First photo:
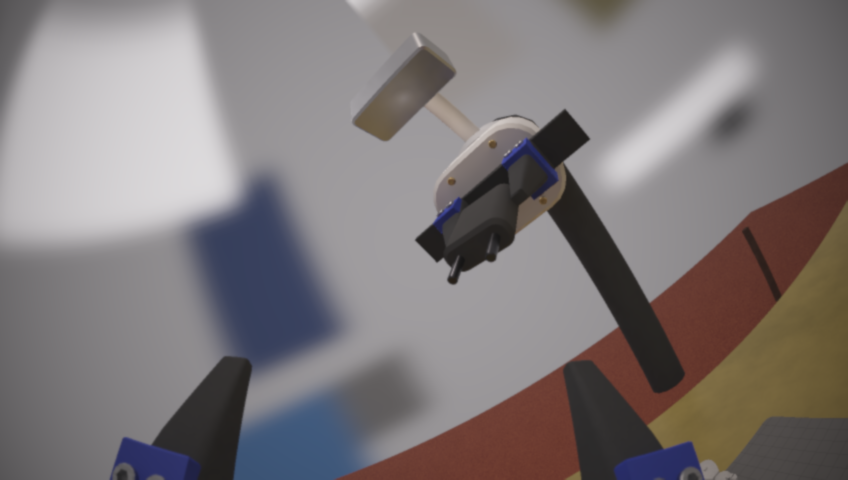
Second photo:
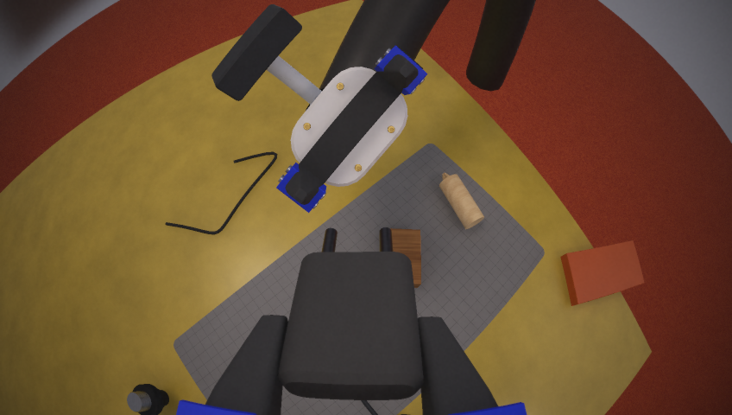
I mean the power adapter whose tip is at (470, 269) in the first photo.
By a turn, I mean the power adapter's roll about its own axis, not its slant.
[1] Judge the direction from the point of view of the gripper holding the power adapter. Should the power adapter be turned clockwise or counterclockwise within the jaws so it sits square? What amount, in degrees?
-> Clockwise, 4 degrees
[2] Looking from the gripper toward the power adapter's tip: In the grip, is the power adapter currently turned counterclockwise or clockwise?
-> Counterclockwise
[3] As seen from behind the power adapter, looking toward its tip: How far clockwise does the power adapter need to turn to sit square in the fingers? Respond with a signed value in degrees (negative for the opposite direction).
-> 4
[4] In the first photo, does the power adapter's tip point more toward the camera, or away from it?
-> Toward
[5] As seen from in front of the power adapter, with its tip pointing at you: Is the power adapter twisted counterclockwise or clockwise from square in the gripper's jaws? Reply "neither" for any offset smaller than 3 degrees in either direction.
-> Clockwise
